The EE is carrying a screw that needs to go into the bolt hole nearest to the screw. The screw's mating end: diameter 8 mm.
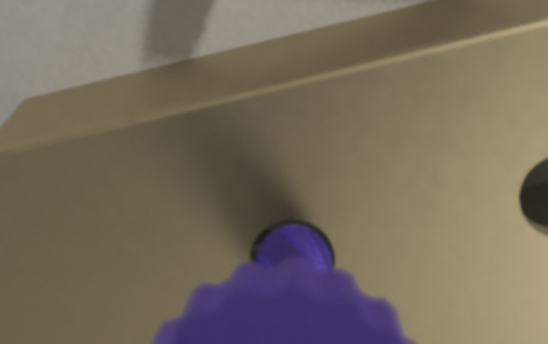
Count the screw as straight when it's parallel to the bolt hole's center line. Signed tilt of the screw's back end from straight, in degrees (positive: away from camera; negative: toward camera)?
-16°
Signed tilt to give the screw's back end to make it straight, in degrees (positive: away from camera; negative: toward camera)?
+16°
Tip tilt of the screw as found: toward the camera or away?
As found, the tip is tilted 16° away from the camera.
